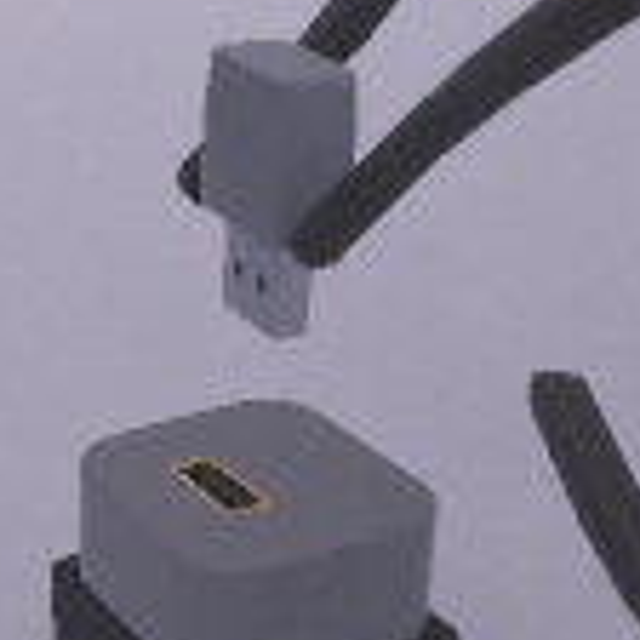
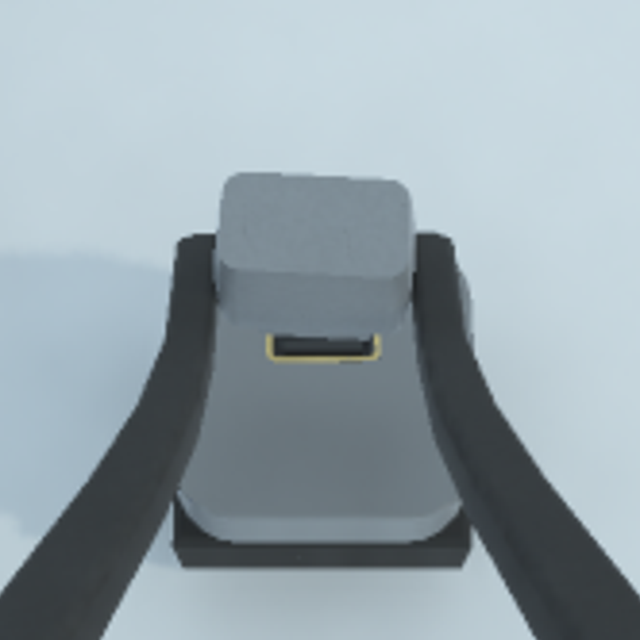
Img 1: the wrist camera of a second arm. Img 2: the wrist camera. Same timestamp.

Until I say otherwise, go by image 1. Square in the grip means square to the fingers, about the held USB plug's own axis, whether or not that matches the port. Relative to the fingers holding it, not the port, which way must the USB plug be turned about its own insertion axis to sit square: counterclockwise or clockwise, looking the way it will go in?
Counterclockwise

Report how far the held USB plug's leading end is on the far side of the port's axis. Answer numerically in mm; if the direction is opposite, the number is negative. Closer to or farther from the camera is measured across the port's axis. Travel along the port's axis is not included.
2

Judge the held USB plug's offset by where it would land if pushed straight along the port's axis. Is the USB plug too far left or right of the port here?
right

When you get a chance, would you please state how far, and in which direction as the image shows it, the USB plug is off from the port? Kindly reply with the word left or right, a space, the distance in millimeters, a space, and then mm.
right 4 mm

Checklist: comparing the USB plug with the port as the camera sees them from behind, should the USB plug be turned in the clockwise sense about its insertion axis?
No

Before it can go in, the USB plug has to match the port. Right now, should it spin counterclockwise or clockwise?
counterclockwise

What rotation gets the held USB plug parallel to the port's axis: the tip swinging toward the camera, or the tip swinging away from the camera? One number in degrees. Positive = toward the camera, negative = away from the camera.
-1.1

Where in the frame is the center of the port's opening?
(219, 485)

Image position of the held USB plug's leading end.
(263, 319)

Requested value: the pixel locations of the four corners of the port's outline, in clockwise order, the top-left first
(175, 468), (209, 459), (265, 503), (231, 513)

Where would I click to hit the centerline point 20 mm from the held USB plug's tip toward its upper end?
(276, 152)

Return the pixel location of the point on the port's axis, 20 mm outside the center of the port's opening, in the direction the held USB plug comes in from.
(225, 334)

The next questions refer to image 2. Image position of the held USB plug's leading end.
(315, 317)

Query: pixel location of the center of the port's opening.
(323, 336)

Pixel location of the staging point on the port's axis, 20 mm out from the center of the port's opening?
(323, 282)

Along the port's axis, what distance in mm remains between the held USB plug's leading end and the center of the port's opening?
21 mm

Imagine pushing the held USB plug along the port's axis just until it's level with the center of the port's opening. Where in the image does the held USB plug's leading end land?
(315, 372)

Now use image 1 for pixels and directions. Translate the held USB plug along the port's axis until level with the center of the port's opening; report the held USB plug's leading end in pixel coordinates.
(255, 480)
